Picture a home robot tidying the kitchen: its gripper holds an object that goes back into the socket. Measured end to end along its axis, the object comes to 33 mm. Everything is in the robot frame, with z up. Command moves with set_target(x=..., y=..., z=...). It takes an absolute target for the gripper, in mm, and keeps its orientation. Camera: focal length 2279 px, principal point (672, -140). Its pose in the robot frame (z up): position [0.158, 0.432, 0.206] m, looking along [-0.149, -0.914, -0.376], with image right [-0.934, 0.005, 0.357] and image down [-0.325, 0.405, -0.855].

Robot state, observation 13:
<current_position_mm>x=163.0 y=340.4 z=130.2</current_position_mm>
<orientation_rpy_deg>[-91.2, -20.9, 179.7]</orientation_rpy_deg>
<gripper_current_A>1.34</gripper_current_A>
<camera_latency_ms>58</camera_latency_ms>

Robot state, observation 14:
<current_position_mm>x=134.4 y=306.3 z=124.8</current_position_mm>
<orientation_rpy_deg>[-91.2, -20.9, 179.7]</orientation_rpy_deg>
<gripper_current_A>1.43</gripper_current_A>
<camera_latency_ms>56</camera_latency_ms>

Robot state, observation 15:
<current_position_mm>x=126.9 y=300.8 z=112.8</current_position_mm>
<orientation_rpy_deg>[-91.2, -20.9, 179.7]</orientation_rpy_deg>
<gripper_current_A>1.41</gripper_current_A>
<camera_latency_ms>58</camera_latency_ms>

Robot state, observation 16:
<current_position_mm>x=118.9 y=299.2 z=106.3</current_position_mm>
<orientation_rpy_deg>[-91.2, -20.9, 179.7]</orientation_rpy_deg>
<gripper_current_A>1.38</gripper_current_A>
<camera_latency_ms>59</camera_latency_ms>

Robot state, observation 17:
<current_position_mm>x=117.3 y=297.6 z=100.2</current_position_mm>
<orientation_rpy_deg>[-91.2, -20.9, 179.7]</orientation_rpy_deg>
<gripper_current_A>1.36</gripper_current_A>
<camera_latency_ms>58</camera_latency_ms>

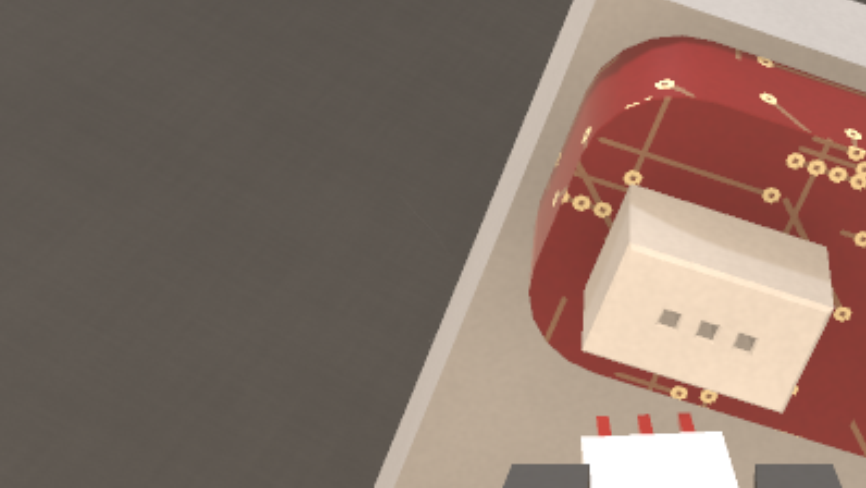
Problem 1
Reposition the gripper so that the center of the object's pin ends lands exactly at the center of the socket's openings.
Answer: set_target(x=114.0, y=292.3, z=107.1)

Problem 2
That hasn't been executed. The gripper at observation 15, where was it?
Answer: x=126.9 y=300.8 z=112.8
